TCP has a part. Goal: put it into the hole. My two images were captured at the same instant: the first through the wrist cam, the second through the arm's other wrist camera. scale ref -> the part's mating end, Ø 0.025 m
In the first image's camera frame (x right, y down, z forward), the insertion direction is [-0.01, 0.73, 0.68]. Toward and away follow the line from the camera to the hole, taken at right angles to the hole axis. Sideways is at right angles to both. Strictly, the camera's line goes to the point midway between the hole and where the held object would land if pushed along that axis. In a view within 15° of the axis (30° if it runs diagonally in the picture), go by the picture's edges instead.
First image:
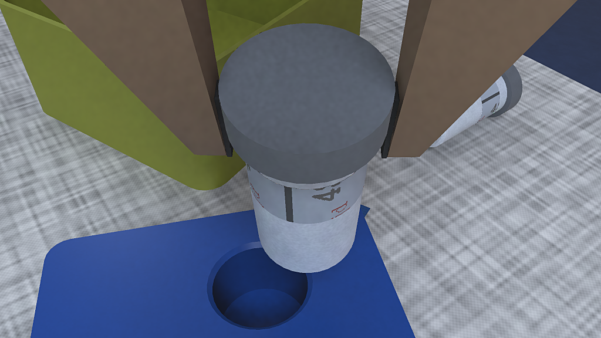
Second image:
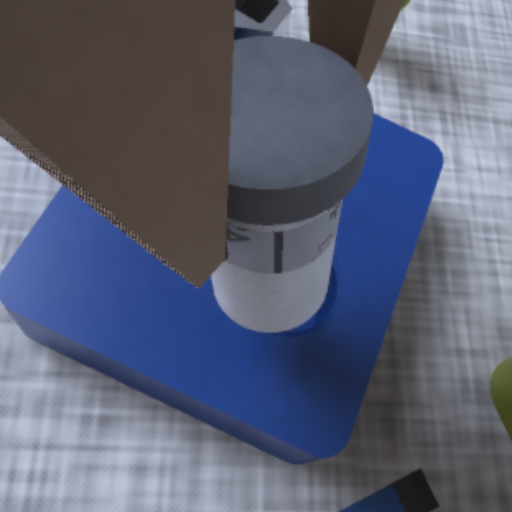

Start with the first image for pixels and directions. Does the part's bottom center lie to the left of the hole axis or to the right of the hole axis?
Right
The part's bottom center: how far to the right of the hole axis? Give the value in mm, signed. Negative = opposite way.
13.5
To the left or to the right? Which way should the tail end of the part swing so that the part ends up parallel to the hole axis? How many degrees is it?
1.5 deg right
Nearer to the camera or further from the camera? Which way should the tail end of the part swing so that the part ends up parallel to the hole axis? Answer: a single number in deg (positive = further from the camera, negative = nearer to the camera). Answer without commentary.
13.7
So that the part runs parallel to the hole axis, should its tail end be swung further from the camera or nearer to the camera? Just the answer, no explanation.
Further
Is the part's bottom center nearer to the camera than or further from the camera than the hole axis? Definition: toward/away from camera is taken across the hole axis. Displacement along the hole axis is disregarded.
Nearer
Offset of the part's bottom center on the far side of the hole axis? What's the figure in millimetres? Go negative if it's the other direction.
-2.6
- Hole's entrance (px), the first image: (260, 282)
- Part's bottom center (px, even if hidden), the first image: (307, 229)
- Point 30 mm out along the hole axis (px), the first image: (253, 212)
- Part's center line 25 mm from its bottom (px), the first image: (306, 176)
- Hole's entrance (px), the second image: (287, 278)
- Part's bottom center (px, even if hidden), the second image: (270, 280)
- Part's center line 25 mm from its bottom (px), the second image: (269, 217)
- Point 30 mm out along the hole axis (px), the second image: (315, 234)
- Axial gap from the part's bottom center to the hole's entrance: 25.8 mm
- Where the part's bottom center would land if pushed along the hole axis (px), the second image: (251, 313)
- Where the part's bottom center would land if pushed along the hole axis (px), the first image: (306, 287)
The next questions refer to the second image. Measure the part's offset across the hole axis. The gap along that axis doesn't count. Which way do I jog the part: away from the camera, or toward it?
away
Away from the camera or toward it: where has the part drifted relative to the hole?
Toward it
